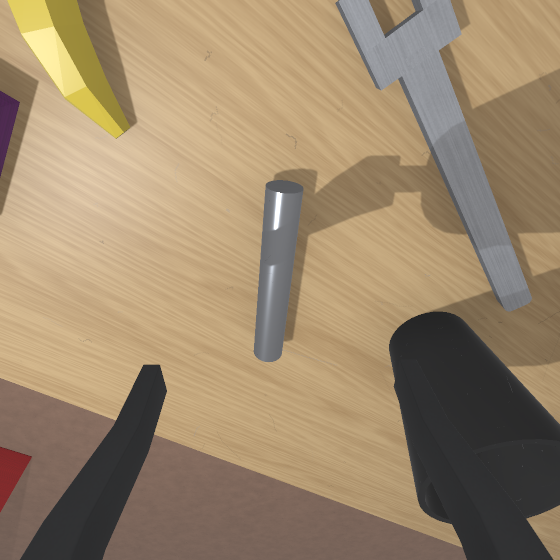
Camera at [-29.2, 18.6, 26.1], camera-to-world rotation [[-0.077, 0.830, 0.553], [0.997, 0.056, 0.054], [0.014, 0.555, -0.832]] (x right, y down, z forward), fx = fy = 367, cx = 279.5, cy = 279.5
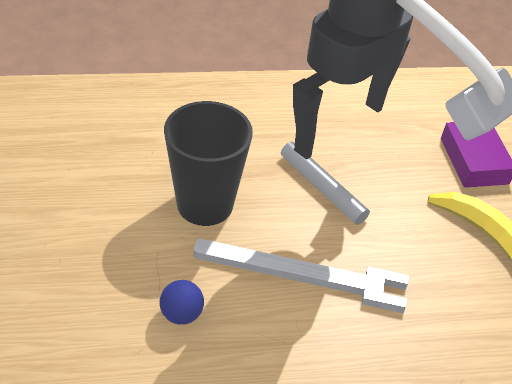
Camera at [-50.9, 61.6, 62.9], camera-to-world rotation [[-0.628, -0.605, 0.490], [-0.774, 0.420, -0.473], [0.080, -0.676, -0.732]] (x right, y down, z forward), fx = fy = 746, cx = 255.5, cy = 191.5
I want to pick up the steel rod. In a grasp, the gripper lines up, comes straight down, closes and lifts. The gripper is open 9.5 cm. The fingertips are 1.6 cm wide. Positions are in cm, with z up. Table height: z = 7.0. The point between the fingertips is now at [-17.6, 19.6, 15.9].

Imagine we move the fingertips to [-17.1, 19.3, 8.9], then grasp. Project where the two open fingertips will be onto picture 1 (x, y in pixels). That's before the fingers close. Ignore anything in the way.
[189, 290] and [355, 287]

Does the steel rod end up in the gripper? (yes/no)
no

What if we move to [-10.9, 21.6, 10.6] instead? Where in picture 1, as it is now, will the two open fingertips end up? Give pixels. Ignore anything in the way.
[226, 387] and [376, 384]

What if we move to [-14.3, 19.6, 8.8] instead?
[197, 326] and [351, 323]

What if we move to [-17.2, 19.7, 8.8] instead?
[197, 287] and [362, 284]

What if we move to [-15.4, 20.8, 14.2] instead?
[202, 384] and [399, 380]

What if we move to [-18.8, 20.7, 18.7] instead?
[172, 424] and [461, 418]

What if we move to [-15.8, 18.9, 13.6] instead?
[164, 367] and [360, 363]

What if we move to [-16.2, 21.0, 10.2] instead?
[216, 318] and [386, 315]

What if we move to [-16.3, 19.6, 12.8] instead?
[181, 348] and [373, 345]
